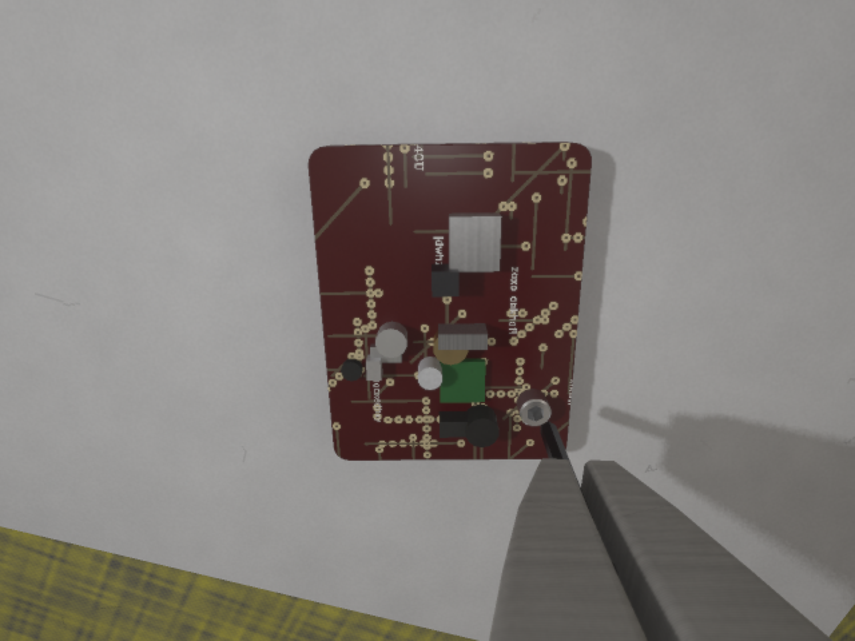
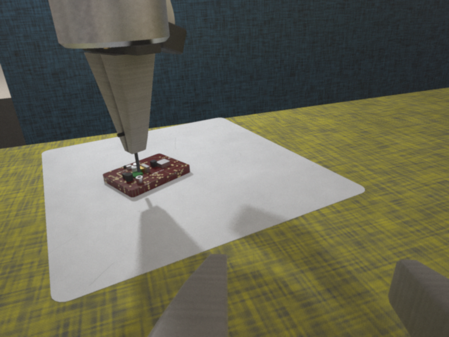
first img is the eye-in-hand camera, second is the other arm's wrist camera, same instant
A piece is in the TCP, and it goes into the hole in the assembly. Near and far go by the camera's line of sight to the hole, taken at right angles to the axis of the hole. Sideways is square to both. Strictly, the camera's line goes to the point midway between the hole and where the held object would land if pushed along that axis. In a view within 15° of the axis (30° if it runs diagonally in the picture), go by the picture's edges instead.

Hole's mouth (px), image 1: (535, 413)
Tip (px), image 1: (547, 428)
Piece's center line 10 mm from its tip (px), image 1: (558, 456)
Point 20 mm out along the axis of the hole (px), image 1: (555, 469)
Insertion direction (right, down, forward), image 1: [0.01, -0.35, 0.94]
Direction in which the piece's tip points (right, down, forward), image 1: [0.01, -0.35, 0.94]
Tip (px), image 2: (139, 171)
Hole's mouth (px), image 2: (139, 177)
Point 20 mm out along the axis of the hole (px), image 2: (135, 157)
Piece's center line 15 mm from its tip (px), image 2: (136, 156)
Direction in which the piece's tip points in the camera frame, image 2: [0.04, 0.90, 0.43]
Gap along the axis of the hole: 0.57 cm
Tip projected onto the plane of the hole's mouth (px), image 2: (140, 177)
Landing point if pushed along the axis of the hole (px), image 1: (542, 414)

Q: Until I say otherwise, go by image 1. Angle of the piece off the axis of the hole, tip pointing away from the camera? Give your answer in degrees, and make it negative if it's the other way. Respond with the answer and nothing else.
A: 0

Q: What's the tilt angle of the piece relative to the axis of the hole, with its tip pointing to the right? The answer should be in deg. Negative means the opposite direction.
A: 0

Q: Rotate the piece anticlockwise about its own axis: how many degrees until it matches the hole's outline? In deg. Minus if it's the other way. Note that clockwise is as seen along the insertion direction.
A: 3

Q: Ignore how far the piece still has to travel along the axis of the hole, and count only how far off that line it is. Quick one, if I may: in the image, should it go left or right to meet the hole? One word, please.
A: left

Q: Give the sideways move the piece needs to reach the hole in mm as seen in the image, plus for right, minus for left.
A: -1.4 mm
